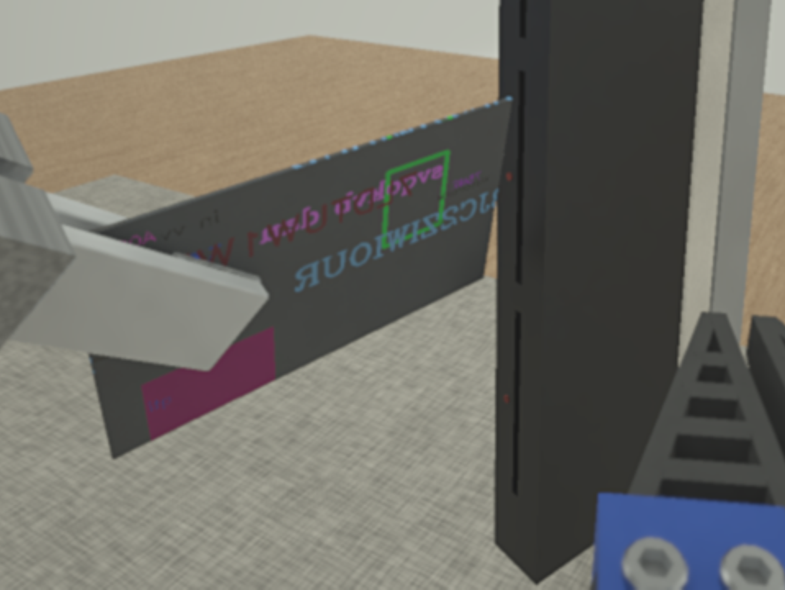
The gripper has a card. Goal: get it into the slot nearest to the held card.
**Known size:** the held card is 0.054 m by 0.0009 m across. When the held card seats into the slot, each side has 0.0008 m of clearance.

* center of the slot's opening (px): (520, 180)
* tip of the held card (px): (496, 194)
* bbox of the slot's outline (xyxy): [515, 69, 525, 285]
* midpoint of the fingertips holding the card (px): (228, 311)
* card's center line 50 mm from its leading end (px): (294, 277)
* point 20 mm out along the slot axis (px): (453, 198)

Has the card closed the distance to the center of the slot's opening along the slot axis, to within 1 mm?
no
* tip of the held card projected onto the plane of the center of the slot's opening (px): (531, 184)
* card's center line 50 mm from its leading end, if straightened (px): (290, 250)

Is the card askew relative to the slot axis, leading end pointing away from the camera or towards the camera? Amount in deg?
towards, 2.3°

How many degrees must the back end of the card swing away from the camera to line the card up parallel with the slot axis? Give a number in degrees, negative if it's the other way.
-2.3

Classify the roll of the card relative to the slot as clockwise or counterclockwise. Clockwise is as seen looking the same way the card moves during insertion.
clockwise

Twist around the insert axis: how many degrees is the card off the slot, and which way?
18.7°, clockwise

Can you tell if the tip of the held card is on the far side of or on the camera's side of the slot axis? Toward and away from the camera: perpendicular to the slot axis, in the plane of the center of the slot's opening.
camera's side

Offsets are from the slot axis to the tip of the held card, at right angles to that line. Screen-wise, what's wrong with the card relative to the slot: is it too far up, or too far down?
It's too far down on the screen.

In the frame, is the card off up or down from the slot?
down

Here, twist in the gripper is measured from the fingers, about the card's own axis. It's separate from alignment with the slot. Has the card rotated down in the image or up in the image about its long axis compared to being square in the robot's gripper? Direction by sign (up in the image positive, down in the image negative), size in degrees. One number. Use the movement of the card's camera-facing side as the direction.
0.0

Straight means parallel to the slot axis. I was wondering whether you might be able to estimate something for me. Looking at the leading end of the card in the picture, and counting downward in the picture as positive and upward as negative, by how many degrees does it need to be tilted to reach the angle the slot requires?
+6.0°

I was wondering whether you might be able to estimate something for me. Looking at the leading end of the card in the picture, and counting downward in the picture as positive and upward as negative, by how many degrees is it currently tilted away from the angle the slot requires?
-6.0°
